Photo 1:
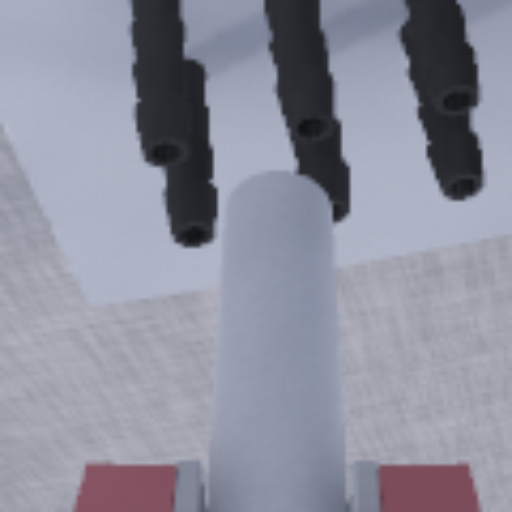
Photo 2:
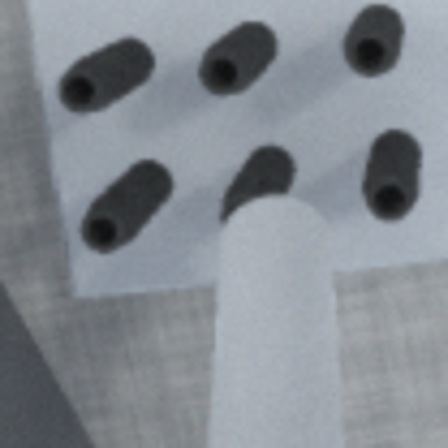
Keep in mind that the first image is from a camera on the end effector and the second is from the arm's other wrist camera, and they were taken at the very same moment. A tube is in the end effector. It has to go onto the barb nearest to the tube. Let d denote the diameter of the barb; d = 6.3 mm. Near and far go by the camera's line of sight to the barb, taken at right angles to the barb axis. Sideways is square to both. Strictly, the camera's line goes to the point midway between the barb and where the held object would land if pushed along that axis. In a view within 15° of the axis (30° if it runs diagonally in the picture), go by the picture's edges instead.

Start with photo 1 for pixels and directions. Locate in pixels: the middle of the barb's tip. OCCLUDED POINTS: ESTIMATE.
(311, 127)
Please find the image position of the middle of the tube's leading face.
(278, 214)
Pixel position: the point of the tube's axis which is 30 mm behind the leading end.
(277, 424)
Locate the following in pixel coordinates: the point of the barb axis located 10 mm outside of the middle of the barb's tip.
(324, 205)
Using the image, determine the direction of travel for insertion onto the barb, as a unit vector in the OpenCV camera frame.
[-0.10, -0.66, 0.75]
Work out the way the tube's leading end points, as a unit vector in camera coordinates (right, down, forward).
[0.02, -0.38, 0.93]
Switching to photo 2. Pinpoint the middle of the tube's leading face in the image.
(276, 240)
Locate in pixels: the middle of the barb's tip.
(243, 216)
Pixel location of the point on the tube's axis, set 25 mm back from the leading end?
(276, 410)
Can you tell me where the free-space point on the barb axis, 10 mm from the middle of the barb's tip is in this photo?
(230, 240)
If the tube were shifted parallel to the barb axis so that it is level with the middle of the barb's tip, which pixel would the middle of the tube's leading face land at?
(287, 215)
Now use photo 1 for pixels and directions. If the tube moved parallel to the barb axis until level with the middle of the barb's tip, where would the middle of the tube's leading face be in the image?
(267, 133)
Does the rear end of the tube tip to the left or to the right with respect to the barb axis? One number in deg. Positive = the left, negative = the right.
4
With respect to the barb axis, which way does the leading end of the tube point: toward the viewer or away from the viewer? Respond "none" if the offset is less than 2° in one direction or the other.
away
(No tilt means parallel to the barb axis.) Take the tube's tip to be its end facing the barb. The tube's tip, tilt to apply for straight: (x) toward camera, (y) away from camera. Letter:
x
